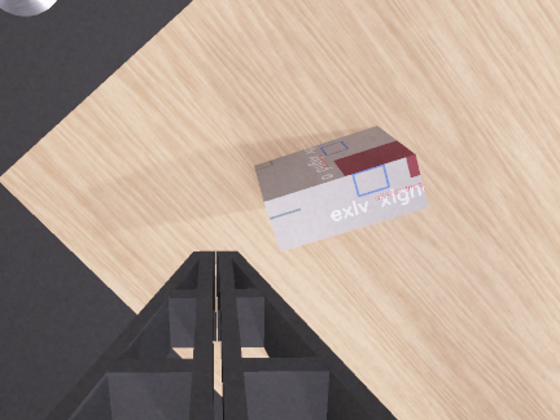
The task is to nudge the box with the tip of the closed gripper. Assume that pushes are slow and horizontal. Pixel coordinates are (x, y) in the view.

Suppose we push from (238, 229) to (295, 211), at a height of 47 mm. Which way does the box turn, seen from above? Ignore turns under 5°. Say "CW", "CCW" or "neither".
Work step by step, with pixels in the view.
In the view, it goes mostly right.
The center of mass is at (332, 184). Projected to the push's height, it's at (340, 197).
The push's line passes through the center of mass.
Pushing right, through the center of mass, slides it with almost no turn.
Answer: neither
